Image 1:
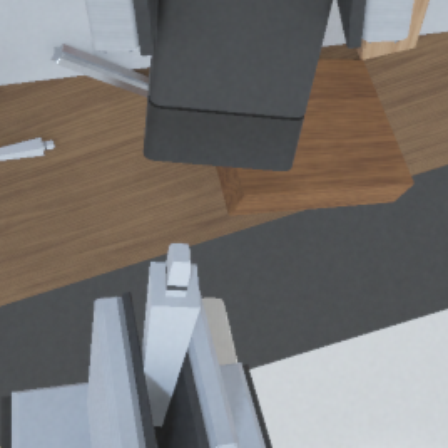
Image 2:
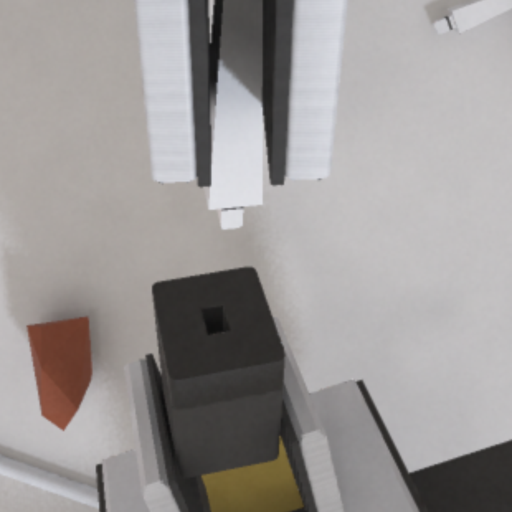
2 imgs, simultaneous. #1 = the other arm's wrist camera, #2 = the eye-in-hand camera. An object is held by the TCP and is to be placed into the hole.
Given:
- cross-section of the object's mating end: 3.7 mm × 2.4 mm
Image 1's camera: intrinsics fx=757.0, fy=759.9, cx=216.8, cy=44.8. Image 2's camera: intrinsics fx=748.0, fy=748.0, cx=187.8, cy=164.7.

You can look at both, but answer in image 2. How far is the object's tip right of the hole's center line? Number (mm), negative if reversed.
2

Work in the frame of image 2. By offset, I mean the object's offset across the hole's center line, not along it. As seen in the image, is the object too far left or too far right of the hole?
Too far right

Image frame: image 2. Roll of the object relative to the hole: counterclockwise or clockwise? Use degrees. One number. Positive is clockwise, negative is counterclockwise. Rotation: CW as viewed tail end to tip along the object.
2.9

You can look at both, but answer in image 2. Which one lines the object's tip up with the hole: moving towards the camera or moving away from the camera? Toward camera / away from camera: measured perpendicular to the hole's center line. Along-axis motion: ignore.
away

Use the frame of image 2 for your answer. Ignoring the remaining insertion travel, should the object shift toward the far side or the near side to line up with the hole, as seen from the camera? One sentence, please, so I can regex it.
It should shift toward the far side.

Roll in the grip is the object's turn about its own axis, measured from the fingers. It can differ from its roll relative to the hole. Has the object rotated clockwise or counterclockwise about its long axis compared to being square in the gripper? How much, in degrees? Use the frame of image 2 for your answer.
counterclockwise, 8.6 deg

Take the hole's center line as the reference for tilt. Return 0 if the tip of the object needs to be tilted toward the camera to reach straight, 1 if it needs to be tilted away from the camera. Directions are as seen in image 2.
0

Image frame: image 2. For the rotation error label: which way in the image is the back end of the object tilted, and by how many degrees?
Right, 2.2°

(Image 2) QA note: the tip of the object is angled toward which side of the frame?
Left
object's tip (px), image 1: [180, 252]
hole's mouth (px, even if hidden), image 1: [216, 115]
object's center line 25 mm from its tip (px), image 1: [153, 390]
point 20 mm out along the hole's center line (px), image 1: [193, 249]
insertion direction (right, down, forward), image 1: [0.14, -0.84, -0.52]
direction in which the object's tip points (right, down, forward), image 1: [0.17, -0.86, -0.49]
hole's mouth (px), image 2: [215, 319]
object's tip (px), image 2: [228, 219]
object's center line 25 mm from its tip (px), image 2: [237, 23]
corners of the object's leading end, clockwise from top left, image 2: [218, 211], [234, 209], [239, 227], [222, 229]
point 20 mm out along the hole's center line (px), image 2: [211, 205]
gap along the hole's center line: 19 mm
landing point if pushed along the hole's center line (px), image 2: [229, 326]
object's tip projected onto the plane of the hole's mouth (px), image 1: [201, 123]

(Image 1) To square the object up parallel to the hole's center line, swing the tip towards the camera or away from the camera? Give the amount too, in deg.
towards, 2.3 deg

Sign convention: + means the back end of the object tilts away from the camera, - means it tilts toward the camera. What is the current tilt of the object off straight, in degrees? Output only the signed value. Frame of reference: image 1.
-2.3
